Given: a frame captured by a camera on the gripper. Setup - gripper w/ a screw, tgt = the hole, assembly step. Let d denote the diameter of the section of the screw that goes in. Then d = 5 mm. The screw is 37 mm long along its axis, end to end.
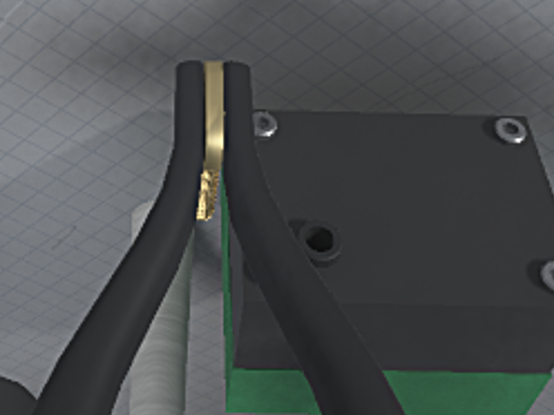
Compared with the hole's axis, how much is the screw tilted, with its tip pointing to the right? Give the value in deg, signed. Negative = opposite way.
-1
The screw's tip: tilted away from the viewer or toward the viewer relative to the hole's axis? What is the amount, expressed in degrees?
3° away
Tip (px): [201, 210]
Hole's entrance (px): [319, 239]
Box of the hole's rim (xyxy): [304, 226, 334, 251]
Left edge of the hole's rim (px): [304, 236]
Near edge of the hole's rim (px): [318, 251]
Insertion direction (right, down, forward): [-0.03, 0.73, 0.68]
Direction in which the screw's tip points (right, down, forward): [-0.04, 0.70, 0.71]
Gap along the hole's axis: 5.5 mm
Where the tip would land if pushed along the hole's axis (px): [200, 226]
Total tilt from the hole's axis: 3°
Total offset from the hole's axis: 23.5 mm
